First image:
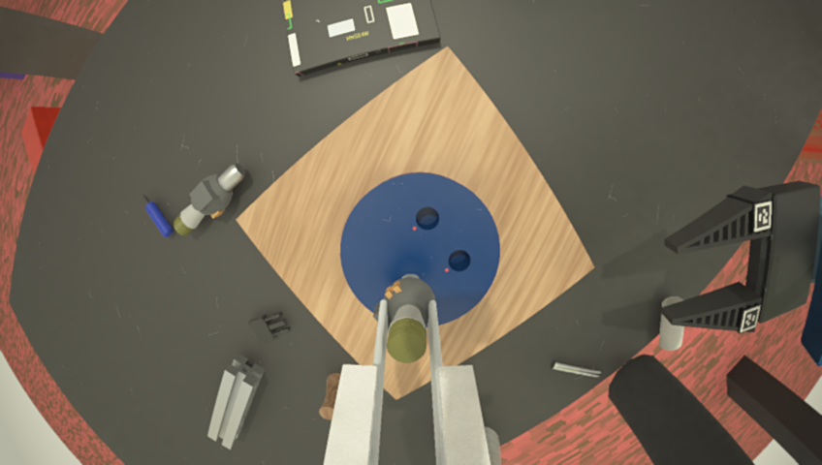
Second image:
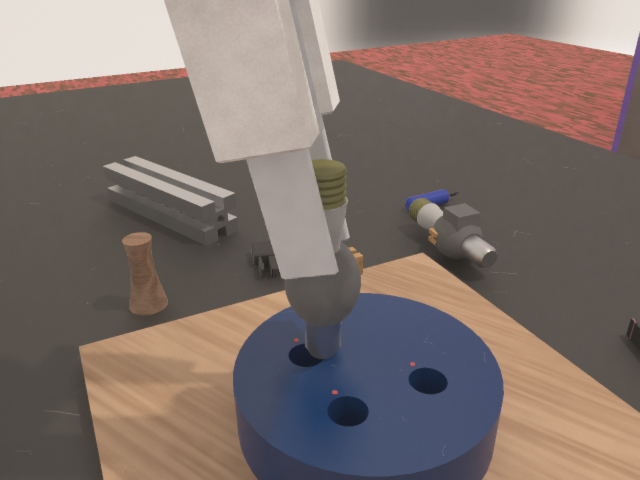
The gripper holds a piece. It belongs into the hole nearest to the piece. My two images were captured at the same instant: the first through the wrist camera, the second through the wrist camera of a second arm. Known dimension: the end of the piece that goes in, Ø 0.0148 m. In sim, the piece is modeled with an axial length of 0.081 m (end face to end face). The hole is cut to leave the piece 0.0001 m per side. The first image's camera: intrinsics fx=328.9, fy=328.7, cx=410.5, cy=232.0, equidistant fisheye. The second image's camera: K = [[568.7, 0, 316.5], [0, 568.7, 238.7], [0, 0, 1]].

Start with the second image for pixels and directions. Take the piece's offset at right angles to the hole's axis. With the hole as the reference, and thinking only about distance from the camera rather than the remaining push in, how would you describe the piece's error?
Further from the camera than the target
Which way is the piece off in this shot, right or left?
It's off to the right.
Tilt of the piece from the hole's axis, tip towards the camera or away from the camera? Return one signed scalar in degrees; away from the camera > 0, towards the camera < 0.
-1
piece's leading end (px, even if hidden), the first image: (410,282)
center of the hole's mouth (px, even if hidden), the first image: (416,291)
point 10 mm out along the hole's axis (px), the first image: (416,297)
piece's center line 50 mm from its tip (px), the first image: (408,317)
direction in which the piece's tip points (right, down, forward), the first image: [0.02, -0.22, 0.98]
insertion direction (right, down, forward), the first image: [0.01, -0.22, 0.98]
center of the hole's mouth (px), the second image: (306,354)
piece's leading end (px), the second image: (323,350)
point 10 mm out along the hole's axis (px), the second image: (306,335)
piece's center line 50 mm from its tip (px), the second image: (322,243)
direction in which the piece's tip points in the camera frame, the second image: [0.01, 0.89, 0.46]
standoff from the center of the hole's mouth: 0.2 mm
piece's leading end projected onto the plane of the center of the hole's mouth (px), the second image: (323,350)
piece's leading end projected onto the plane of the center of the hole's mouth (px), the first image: (410,282)
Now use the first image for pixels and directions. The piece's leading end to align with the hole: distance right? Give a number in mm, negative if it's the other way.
3.8
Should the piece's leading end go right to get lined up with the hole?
yes
